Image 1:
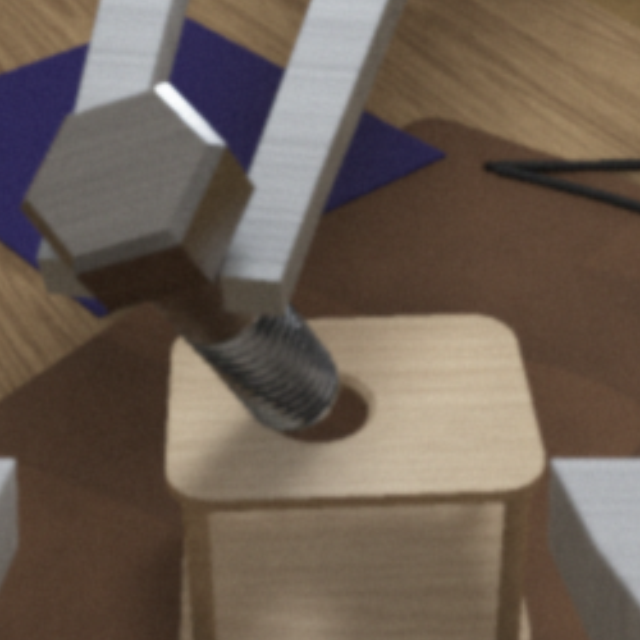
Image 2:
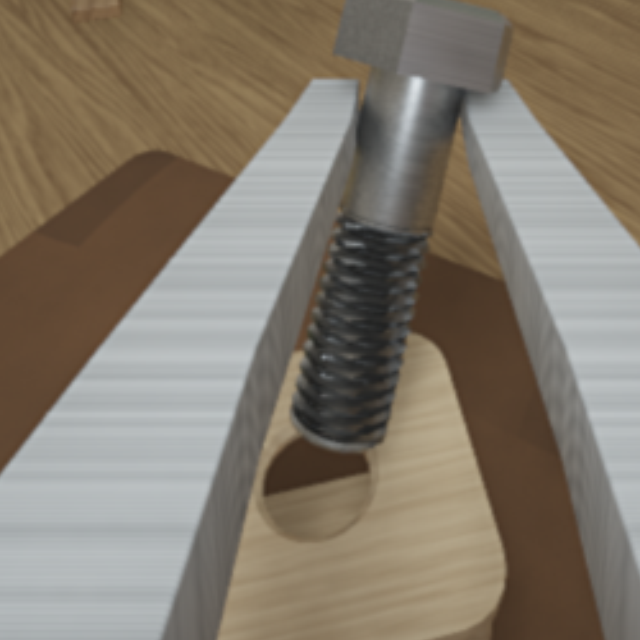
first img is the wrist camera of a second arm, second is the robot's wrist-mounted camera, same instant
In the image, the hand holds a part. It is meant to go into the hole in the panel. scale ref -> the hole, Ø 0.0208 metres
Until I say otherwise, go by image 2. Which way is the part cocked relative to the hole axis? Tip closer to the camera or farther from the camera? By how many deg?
closer, 26 deg
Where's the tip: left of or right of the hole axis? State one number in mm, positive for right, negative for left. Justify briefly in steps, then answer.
Tip at [336, 424], hole at [316, 474]
Gap along the axis ≈ 7.4 mm
Pushed straight in, it lands at [338, 449]
Its miss has a component of 23.8 px right
Scale that way ≈ 5.24 px/mm
Offset = 23.8 / 5.24 = 4.5 mm
=> 4.5
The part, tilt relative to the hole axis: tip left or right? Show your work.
Tip at [336, 424]
50 mm back along its center line: [396, 168]
If it were straight, that would be at [324, 225]
The difference has a component of 84.7 px right
At about 5.52 px/mm, that's 84.7 / 5.52 = 15.3 mm
Its top leans asin(15.3 / 50) = 18° that way, so its tip points left
=> left
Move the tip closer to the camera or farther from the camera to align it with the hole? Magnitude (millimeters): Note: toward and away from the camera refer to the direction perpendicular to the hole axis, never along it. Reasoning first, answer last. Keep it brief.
Image 2: tip at [336, 424], hole at [316, 474]
Image 1: tip at [294, 388], hole at [318, 405]
Let g be the gap along the axis, d the offset away from image 2's camera, and s the offset to the right in image 2
s ≈ 4.5 mm
In image 2 it looks 7.3 mm out along the axis: 0.53 g + 0.85 d - 0.02 s = 7.3
In image 1 it looks 3.3 mm out along the axis: 0.78 g - 0.63 d + 0.01 s = 3.3
Solving: g = 7.4 mm, d = 4.1 mm
=> closer, 4.1 mm
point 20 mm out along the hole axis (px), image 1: [316, 325]
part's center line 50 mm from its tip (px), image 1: [198, 271]
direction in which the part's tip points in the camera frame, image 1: [0.34, 0.49, 0.80]
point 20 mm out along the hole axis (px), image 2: [310, 404]
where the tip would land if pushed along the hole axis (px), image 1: [295, 417]
